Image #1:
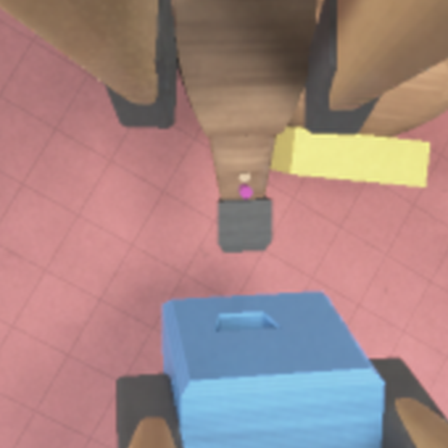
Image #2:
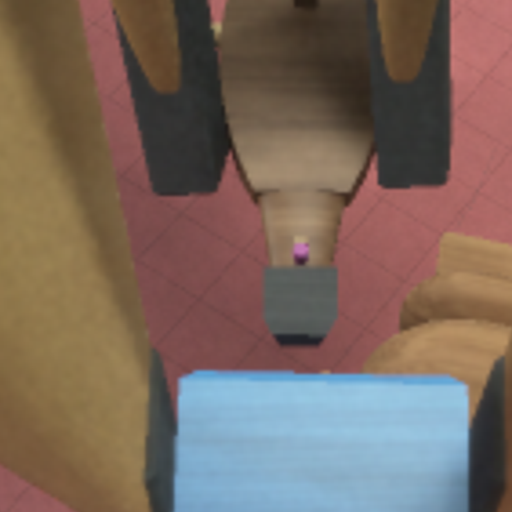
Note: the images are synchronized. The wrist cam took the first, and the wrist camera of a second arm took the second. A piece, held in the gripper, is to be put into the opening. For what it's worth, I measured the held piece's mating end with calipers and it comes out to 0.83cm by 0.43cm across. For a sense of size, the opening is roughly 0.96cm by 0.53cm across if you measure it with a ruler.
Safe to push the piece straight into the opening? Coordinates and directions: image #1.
Yes. It's lined up and straight, so push it straight in.
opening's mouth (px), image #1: (244, 321)
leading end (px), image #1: (242, 248)
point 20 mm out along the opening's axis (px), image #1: (245, 194)
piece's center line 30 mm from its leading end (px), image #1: (242, 48)
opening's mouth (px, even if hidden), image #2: (299, 436)
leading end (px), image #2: (299, 340)
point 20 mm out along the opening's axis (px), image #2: (303, 271)
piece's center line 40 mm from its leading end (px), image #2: (304, 32)
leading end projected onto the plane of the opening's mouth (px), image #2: (297, 437)
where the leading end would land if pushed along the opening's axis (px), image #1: (242, 320)
